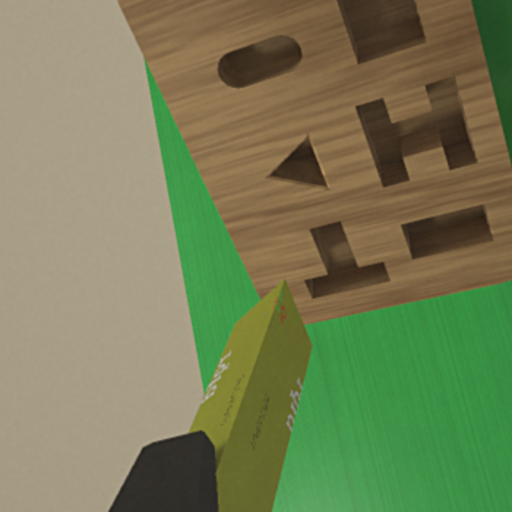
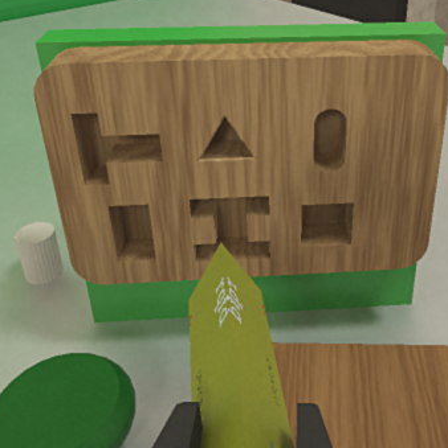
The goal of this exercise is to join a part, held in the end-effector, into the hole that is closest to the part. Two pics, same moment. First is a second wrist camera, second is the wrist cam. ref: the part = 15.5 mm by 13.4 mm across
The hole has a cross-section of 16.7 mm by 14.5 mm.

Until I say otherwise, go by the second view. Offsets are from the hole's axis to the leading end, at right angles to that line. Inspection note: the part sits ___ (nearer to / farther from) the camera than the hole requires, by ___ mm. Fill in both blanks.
Nearer to, 0.8 mm

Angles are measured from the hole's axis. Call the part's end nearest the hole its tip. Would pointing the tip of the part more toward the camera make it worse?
No

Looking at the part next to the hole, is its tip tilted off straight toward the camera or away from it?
Its tip is tilted off away from the camera.

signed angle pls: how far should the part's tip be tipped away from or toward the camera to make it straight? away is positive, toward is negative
-6°

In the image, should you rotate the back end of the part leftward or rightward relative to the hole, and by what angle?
Leftward, 6°

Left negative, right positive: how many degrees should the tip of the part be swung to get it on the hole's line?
6°

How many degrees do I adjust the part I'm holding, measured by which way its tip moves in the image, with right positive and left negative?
6°

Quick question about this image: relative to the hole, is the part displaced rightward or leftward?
It's displaced rightward.

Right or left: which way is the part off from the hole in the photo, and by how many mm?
Right, 1.0 mm
